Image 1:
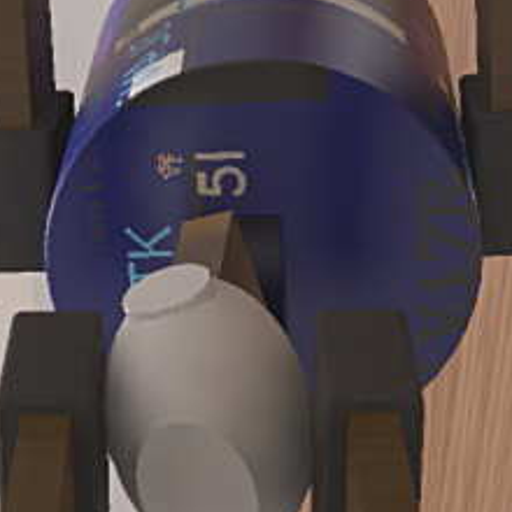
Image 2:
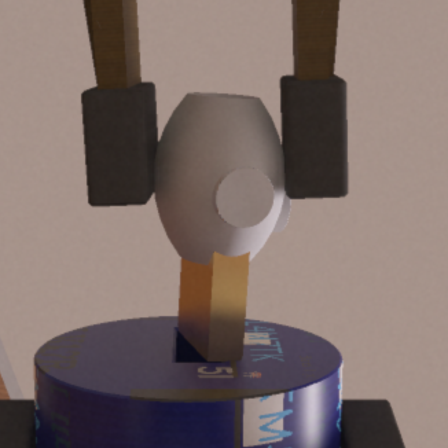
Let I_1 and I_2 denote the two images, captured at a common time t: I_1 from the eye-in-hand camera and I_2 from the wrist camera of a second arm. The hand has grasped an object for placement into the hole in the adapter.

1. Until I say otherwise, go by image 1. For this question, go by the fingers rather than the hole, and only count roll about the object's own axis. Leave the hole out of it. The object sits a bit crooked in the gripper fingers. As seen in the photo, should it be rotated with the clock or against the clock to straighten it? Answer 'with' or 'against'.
with

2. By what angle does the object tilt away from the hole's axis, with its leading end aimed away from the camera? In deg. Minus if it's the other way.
-1

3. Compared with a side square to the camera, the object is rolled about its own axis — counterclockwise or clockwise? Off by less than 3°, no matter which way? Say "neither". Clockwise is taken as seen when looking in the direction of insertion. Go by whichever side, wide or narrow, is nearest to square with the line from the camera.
counterclockwise

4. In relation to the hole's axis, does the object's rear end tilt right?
no

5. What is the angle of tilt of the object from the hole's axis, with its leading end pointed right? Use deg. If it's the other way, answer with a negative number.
3

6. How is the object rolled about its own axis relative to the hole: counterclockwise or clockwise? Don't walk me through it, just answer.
counterclockwise

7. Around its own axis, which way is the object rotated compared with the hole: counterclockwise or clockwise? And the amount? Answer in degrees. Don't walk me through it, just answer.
14° counterclockwise

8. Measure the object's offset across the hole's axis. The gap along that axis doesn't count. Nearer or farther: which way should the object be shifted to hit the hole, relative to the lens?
Farther
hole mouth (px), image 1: (250, 302)
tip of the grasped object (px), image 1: (234, 287)
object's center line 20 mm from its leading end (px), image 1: (216, 387)
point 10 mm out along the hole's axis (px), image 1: (247, 350)
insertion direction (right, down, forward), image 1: [0.02, -0.38, 0.93]
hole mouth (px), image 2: (198, 343)
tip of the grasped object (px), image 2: (208, 345)
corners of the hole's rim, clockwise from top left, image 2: (176, 327), (218, 327), (222, 361), (175, 361)
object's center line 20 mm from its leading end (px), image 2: (216, 214)
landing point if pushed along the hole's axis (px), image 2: (208, 347)
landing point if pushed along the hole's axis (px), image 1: (234, 285)
